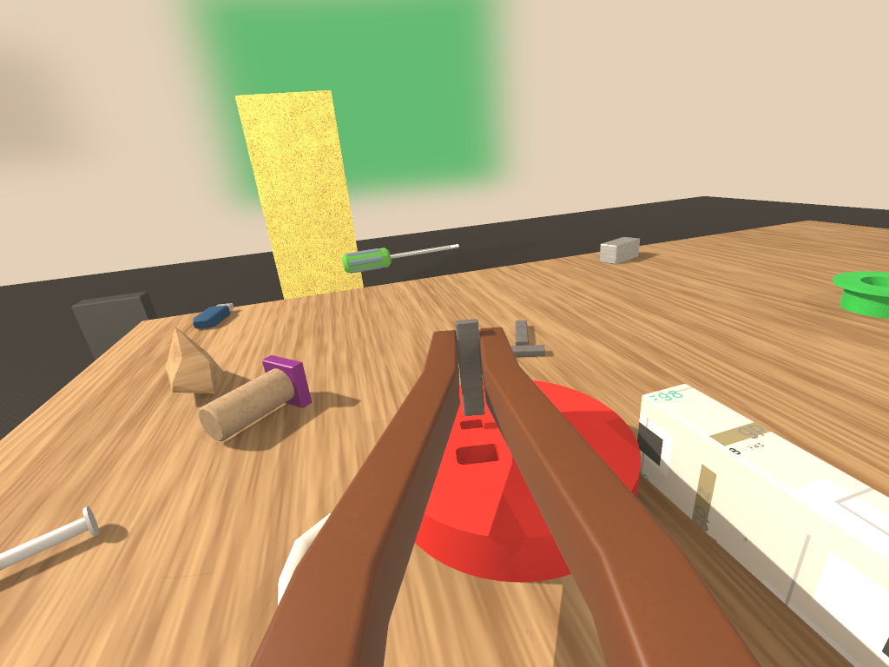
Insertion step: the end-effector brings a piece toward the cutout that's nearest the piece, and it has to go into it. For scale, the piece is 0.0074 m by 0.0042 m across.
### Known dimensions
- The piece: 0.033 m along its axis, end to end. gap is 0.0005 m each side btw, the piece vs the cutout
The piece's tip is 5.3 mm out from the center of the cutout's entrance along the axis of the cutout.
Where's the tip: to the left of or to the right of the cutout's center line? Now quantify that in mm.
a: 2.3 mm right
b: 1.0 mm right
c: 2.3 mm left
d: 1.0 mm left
b
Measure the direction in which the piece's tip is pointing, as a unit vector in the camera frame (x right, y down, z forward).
[0.10, 0.95, 0.30]
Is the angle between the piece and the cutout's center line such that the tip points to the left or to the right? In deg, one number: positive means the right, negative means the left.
0.7
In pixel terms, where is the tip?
(474, 412)
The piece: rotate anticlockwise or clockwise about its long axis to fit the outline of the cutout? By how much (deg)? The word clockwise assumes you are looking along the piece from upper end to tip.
4.9° anticlockwise
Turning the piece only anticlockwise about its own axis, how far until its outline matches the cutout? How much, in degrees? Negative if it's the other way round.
4.9
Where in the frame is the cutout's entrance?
(472, 424)
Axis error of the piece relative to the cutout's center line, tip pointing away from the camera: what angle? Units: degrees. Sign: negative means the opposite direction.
-5.1
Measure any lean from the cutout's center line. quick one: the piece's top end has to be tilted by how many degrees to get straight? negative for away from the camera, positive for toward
+5.1°
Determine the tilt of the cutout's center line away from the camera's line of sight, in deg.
55.4
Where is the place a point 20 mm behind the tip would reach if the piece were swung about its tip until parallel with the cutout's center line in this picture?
(470, 361)
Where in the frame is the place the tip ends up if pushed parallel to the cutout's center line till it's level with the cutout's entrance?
(475, 425)
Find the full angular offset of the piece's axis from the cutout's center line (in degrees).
5.2
